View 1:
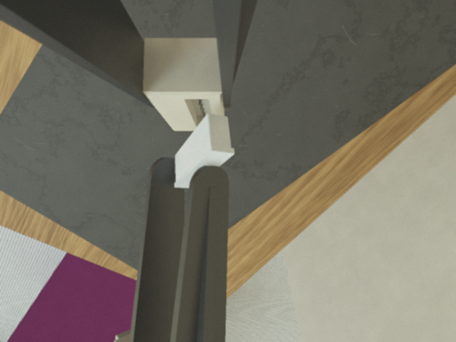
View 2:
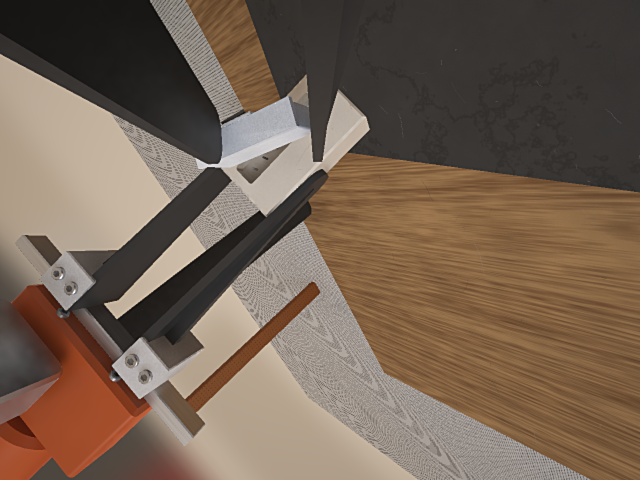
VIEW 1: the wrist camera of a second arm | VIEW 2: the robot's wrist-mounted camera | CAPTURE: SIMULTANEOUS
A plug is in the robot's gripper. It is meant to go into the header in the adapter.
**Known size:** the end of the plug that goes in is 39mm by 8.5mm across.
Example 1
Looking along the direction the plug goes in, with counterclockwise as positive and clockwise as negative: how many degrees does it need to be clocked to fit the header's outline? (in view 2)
29°
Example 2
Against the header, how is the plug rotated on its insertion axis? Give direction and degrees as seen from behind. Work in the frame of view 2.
Clockwise 29°
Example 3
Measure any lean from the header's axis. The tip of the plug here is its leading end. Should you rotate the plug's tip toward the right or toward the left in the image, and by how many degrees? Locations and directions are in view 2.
Toward the left, 15°
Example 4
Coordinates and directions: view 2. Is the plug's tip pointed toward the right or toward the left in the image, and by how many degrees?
Toward the right, 15°
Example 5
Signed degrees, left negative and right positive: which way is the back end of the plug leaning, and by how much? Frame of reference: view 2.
-15°
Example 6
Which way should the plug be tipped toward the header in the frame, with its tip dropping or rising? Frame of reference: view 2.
dropping
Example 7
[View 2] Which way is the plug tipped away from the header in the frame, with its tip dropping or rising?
rising
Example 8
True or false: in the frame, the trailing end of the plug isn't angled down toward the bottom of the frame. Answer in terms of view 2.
False
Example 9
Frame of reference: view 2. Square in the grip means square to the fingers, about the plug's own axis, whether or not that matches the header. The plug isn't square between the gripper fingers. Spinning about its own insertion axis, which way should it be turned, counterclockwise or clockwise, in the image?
clockwise
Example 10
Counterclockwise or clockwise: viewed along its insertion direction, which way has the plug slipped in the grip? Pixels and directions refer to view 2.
It has slipped counterclockwise in the grip.
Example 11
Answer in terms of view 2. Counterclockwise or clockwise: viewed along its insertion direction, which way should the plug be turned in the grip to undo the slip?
It should be turned clockwise in the grip.
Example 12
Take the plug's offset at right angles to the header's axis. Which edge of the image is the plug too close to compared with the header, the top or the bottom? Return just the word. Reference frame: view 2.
bottom
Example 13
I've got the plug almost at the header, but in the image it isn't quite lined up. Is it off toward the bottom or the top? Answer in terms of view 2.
bottom
